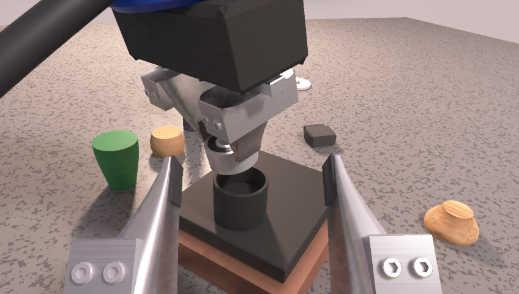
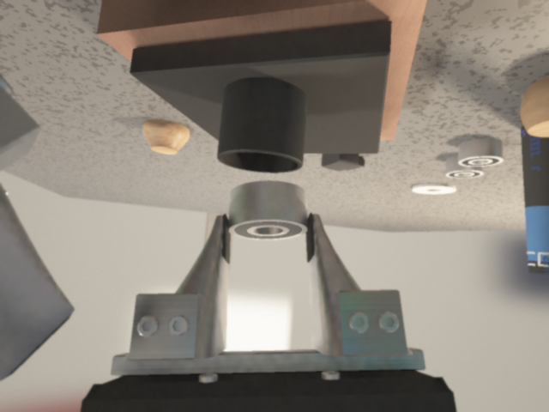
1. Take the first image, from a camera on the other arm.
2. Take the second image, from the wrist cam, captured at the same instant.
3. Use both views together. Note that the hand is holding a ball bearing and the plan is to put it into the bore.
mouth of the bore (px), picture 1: (241, 178)
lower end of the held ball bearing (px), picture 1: (234, 159)
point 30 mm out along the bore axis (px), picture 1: (242, 134)
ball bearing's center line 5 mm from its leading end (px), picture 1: (232, 152)
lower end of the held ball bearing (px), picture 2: (267, 195)
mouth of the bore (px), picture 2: (260, 163)
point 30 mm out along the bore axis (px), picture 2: (253, 240)
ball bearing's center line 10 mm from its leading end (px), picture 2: (268, 221)
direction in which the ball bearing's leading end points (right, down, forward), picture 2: [-0.02, -0.94, 0.33]
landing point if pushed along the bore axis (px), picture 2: (270, 162)
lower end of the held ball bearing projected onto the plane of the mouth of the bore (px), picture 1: (233, 177)
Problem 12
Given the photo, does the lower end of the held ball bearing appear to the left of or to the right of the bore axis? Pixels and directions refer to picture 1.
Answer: left
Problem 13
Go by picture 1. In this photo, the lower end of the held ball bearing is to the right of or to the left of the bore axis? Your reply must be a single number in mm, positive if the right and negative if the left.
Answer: -4.4
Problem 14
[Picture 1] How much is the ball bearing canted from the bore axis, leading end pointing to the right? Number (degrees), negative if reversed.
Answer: +13
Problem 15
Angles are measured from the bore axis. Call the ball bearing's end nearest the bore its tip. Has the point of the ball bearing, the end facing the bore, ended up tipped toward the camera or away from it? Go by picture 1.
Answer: Away from it
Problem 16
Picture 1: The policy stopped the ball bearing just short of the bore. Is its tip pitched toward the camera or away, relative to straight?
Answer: Its tip is pitched away from the camera.
